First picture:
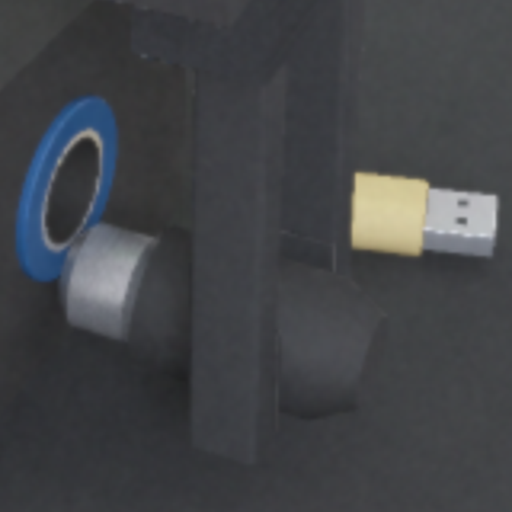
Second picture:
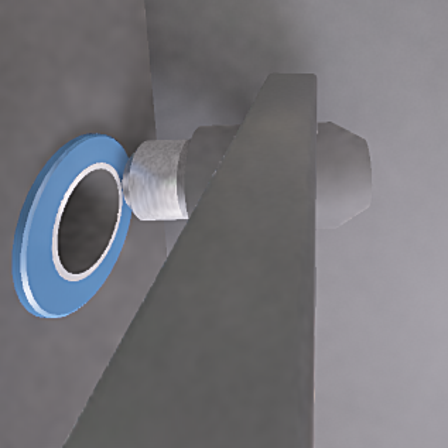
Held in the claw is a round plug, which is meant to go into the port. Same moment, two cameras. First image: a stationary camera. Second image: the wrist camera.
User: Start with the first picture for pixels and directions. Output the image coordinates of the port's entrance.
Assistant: x=72, y=190
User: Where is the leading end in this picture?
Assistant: x=73, y=269
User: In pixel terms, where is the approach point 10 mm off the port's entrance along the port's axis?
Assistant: x=130, y=209
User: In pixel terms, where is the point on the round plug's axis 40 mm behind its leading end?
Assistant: x=315, y=344
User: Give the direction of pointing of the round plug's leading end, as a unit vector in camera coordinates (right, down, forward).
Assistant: [-0.91, -0.24, 0.35]
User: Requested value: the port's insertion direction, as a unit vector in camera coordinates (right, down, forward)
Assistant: [-0.87, -0.24, 0.43]
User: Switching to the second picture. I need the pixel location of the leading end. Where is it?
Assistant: x=136, y=179
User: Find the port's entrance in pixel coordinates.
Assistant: x=92, y=219
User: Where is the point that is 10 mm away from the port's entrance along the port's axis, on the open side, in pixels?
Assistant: x=150, y=222
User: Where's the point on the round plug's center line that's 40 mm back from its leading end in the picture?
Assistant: x=323, y=173
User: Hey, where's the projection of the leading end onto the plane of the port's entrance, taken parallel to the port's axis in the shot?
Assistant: x=133, y=179
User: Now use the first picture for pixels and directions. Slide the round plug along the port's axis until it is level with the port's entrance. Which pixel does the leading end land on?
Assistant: x=69, y=268
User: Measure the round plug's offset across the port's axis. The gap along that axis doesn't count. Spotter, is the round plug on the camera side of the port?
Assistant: No
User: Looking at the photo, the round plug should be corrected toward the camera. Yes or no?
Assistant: Yes
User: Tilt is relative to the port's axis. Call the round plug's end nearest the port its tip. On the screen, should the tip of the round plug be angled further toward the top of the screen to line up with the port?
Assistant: Yes
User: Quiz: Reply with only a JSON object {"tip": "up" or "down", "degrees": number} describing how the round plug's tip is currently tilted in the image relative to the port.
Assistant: {"tip": "down", "degrees": 2}
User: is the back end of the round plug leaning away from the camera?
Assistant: yes
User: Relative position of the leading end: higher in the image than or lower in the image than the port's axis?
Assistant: Lower
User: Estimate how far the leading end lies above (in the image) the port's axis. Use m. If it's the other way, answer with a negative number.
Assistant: -0.0115
